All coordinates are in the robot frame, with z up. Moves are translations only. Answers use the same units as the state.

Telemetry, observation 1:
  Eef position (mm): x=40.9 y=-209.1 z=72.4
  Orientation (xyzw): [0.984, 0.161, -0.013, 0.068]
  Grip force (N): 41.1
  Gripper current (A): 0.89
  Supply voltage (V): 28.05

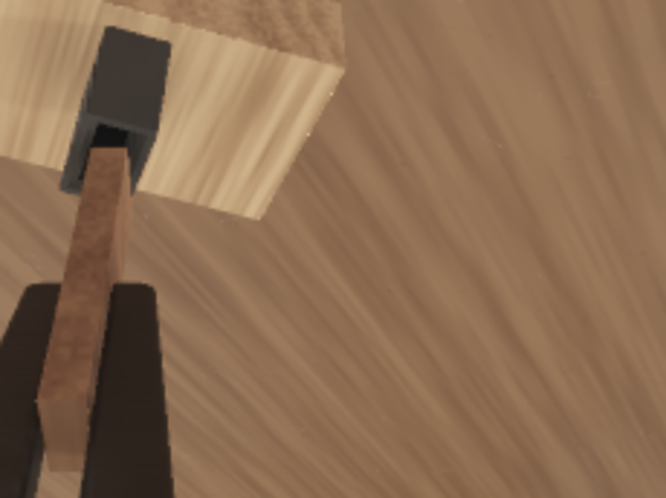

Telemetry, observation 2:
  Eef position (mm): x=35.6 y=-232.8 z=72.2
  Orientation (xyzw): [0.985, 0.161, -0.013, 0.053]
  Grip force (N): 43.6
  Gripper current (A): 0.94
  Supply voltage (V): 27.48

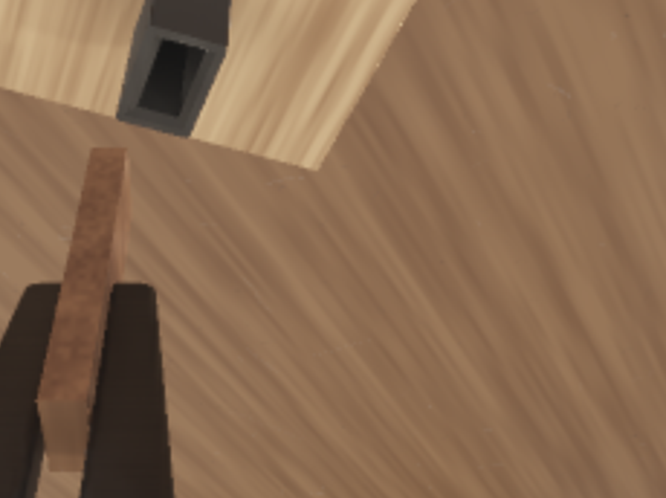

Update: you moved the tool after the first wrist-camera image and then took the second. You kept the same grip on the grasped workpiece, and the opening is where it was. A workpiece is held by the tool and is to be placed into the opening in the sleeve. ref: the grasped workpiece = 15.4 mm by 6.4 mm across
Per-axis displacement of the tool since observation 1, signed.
x=-5.3 y=-23.7 z=-0.2
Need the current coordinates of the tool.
x=35.6 y=-232.8 z=72.2
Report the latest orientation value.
[0.985, 0.161, -0.013, 0.053]
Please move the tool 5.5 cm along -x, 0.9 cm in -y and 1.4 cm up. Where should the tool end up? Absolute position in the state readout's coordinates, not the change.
x=-19.4 y=-241.8 z=86.2
